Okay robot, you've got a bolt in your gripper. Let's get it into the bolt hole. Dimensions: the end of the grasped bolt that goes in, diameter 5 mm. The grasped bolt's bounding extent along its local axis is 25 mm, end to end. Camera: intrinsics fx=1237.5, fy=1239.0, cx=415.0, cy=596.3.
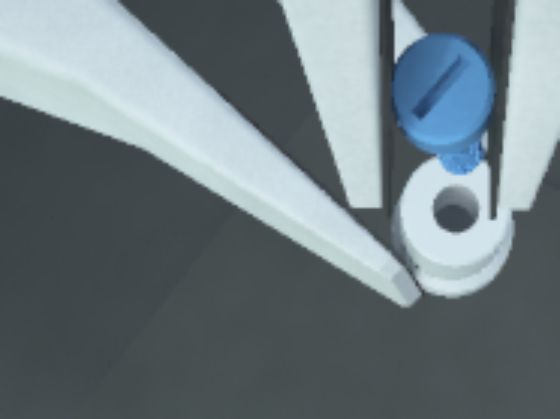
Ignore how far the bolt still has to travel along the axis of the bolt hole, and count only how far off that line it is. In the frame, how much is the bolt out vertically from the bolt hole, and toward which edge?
1.2 mm, toward the top edge
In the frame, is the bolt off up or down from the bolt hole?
up
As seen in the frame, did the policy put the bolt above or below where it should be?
Above
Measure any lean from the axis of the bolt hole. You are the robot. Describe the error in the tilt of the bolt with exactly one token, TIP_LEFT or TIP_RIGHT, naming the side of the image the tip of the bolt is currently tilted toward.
TIP_RIGHT
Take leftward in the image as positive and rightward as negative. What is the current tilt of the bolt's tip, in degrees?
-5.9°
